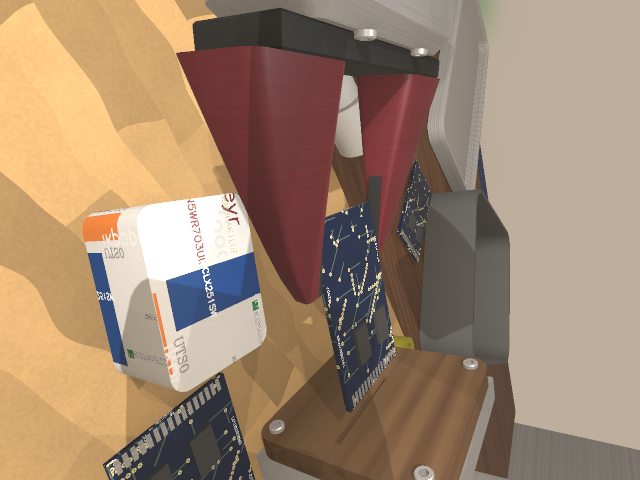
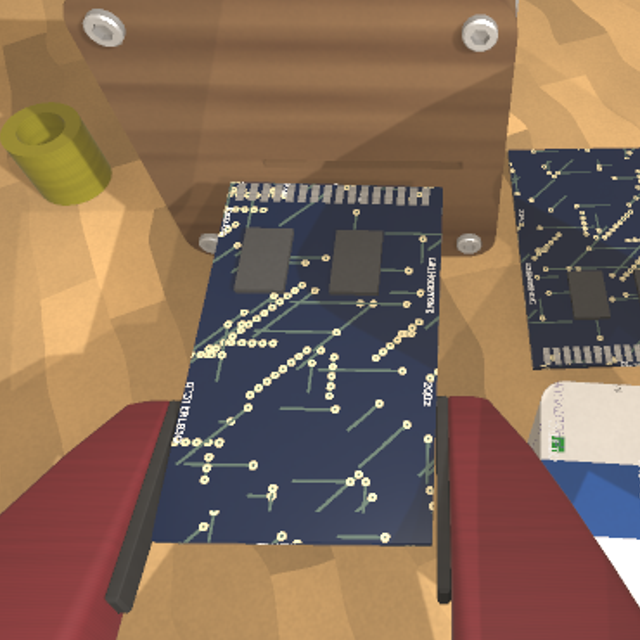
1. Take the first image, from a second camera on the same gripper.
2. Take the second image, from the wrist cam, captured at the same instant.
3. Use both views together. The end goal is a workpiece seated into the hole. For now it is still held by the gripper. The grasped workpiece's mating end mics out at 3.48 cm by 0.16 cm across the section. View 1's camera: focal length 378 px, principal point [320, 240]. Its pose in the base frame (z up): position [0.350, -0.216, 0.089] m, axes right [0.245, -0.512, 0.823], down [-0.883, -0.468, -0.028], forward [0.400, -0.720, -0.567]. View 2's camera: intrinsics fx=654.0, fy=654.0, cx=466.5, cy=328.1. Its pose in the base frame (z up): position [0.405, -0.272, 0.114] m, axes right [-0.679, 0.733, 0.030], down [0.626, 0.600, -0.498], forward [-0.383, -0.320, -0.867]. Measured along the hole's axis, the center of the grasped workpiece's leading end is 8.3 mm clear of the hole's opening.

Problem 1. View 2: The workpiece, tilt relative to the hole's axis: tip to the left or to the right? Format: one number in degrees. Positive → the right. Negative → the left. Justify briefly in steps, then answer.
Tip at [338, 186]
50 mm back along its center line: [300, 488]
If it were straight, that would be at [307, 484]
The difference has a component of 7.5 px to the left
At about 7.95 px/mm, that's 7.5 / 7.95 = 0.9 mm
Its tail end leans asin(0.9 / 50) = 1° that way, so its tip points to the right
Answer: +1

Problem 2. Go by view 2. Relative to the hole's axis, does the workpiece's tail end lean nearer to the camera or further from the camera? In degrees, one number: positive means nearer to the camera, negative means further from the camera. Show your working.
Tip at [338, 186]
50 mm back along its center line: [300, 488]
If it were straight, that would be at [307, 484]
The difference has a component of 4.8 px further from the camera
At about 2.22 px/mm, that's 4.8 / 2.22 = 2.2 mm
Its tail end leans asin(2.2 / 50) = 3° that way, so its tip points nearer to the camera
Answer: -3

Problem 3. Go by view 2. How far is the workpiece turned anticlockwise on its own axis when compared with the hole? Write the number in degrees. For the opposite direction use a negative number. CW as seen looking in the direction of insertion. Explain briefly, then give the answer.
Across its tip, its midline runs from [232, 184] to [443, 189]
Matched to the hole, that would run from [232, 184] to [443, 189]
So it's rolled about 0°
Answer: 0
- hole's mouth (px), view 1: [363, 406]
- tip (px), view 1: [373, 380]
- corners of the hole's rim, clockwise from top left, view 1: [382, 376], [387, 376], [340, 444], [334, 442]
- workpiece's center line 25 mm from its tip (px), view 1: [360, 309]
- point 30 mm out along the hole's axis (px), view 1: [349, 323]
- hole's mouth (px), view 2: [363, 164]
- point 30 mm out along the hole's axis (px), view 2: [352, 309]
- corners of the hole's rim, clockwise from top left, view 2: [261, 160], [463, 161], [462, 169], [264, 168]
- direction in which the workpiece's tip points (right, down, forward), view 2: [0.01, -0.89, 0.46]
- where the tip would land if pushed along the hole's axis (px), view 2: [341, 150]
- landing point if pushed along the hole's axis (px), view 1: [377, 402]
